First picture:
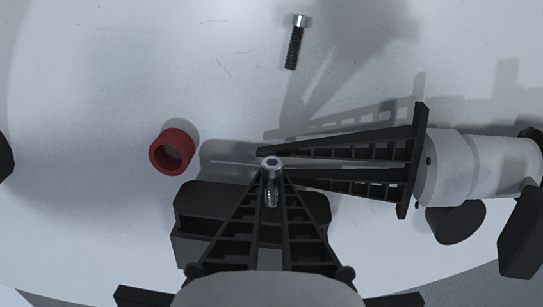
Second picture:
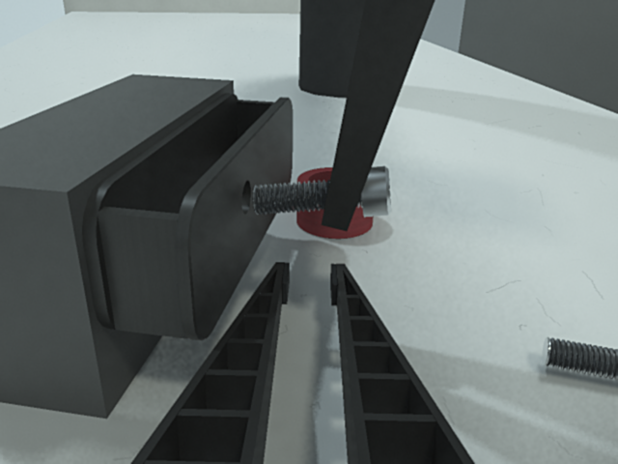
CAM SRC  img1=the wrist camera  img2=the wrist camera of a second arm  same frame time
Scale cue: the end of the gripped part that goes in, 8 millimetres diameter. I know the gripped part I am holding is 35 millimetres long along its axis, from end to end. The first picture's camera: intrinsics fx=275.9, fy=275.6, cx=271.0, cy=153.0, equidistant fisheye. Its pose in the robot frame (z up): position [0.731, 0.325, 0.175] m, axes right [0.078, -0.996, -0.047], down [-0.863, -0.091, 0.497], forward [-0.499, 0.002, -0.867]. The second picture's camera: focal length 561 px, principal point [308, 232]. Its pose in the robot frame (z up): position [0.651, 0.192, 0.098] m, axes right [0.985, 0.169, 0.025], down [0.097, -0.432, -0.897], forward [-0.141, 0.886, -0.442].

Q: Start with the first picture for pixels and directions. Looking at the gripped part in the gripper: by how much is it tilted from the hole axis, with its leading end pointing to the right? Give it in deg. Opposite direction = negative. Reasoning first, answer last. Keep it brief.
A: Leading end at [271, 203]
30 mm back along its center line: [272, 168]
If it were straight, that would be at [275, 163]
The difference has a component of 2.7 px to the left
At about 1.75 px/mm, that's 2.7 / 1.75 = 1.5 mm
Its rear end leans asin(1.5 / 30) = 3° that way, so its leading end points to the right
Answer: 3
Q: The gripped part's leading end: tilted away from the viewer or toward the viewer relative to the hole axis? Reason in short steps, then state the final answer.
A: Leading end at [271, 203]
30 mm back along its center line: [272, 168]
If it were straight, that would be at [275, 163]
The difference has a component of 4.2 px toward the viewer
At about 0.94 px/mm, that's 4.2 / 0.94 = 4.5 mm
Its rear end leans asin(4.5 / 30) = 9° that way, so its leading end points away from the viewer
Answer: away
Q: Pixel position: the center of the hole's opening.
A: [269, 206]
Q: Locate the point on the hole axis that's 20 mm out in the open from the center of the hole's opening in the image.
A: [271, 181]
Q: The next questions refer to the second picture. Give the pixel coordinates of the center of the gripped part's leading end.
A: [255, 200]
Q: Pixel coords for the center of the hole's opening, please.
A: [246, 197]
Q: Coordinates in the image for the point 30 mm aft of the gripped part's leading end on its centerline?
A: [371, 191]
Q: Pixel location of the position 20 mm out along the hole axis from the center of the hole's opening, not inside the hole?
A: [321, 204]
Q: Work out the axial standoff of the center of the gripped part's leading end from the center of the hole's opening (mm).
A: 2.7 mm
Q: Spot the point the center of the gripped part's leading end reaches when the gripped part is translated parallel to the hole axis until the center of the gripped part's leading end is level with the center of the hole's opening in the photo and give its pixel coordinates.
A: [245, 199]
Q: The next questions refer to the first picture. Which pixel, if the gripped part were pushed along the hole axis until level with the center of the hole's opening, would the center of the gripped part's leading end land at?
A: [270, 206]
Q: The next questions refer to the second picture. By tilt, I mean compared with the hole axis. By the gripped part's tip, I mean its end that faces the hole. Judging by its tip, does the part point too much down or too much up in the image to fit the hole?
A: down
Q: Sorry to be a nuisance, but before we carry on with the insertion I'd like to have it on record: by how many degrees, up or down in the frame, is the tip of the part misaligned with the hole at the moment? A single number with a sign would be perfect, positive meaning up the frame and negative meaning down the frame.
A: -9°
